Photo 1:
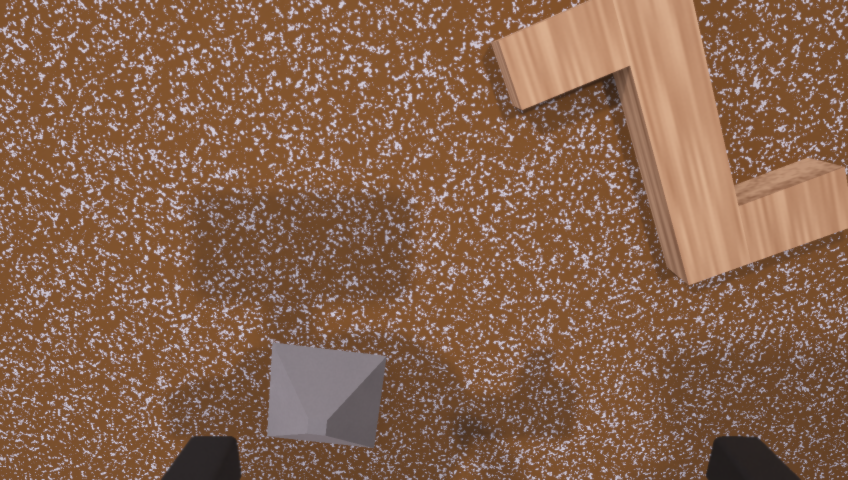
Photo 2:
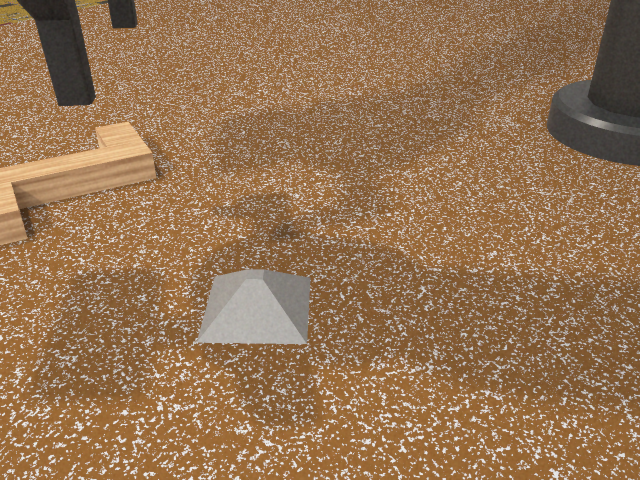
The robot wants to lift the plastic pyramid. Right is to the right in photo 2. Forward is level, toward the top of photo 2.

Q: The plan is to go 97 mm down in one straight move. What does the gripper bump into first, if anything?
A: The table
